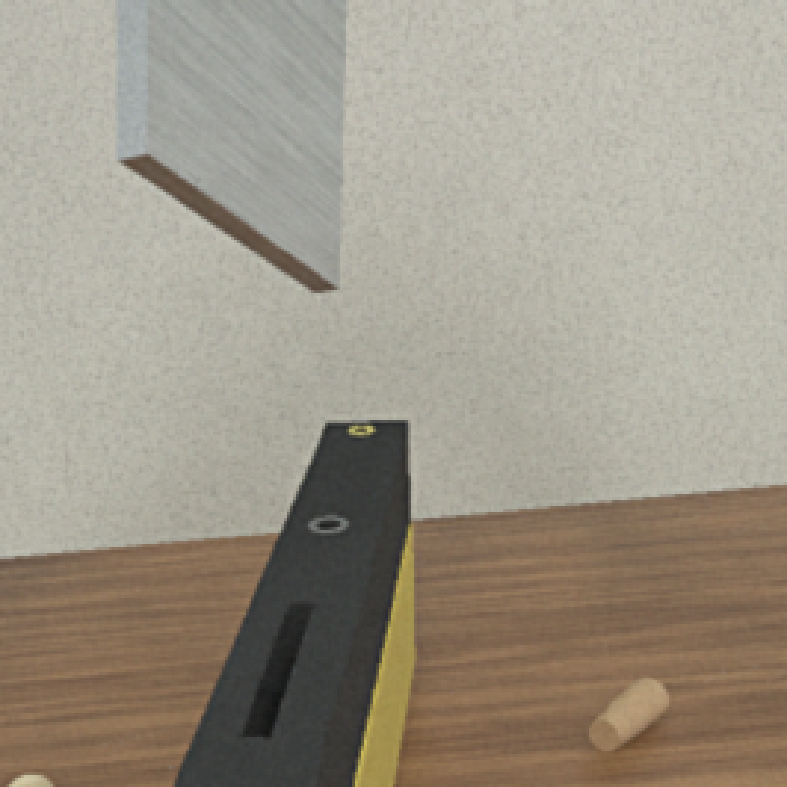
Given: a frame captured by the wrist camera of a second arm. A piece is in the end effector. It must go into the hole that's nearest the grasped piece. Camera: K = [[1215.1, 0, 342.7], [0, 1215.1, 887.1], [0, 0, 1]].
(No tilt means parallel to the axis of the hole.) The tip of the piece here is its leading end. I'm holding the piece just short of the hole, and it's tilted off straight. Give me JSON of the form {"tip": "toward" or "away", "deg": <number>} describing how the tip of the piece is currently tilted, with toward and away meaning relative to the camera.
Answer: {"tip": "toward", "deg": 31}

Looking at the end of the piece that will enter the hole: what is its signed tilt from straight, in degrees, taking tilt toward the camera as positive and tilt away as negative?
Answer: 31°

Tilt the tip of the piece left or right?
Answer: Right

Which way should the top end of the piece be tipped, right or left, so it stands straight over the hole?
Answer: It should be tipped left.

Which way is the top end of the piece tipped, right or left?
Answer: It's tipped right.
